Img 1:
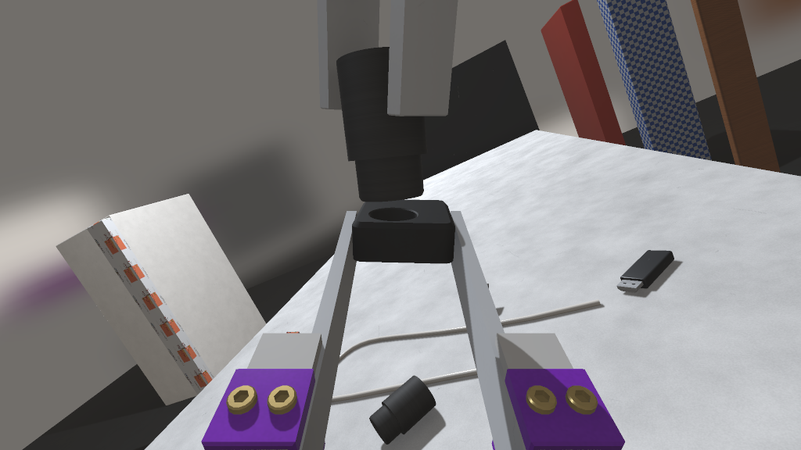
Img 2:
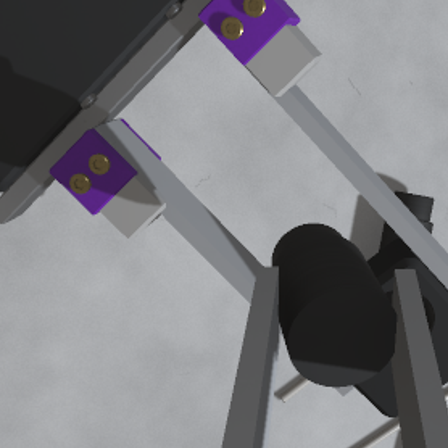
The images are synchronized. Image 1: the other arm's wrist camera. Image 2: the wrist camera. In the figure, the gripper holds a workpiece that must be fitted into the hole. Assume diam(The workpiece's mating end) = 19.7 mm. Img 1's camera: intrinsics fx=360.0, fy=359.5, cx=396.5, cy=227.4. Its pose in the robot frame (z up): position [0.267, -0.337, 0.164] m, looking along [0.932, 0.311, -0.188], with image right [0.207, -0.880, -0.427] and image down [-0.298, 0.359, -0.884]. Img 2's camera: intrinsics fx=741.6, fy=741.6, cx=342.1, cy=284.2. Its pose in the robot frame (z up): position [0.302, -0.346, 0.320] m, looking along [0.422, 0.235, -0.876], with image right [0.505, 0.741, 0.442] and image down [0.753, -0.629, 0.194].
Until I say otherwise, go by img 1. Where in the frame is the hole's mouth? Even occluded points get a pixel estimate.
(393, 213)
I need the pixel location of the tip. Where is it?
(391, 197)
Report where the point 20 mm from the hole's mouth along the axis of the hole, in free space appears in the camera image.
(393, 166)
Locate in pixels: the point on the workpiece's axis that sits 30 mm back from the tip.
(381, 94)
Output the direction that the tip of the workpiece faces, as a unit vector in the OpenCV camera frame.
[0.10, 0.98, 0.20]
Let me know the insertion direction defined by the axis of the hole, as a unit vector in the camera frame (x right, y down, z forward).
[-0.01, 0.95, 0.31]
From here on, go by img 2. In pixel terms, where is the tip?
(310, 258)
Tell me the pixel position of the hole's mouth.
(398, 320)
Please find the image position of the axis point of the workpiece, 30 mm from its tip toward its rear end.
(335, 317)
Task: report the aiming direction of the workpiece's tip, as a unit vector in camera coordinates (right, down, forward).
[-0.22, -0.45, 0.86]
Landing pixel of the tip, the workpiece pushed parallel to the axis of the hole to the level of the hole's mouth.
(308, 233)
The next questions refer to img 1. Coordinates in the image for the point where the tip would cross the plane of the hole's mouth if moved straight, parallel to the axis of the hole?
(391, 246)
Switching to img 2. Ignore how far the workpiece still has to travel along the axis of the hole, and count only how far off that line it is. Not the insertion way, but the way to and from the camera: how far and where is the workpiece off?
32.1 mm too close to the camera
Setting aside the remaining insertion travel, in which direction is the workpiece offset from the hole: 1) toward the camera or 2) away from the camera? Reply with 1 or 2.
1
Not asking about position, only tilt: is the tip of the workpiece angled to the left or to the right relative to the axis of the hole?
left
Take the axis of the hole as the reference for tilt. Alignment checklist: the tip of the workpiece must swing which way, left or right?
right
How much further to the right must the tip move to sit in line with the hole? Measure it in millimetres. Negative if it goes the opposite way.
20.4
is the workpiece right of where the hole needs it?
no
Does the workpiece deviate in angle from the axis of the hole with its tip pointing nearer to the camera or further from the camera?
nearer
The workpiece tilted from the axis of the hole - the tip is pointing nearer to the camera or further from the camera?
nearer
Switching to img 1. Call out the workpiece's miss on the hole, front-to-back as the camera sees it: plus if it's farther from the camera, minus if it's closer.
-38.0 mm
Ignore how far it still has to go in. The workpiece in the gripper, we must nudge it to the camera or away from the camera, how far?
Away from the camera, 38.0 mm.
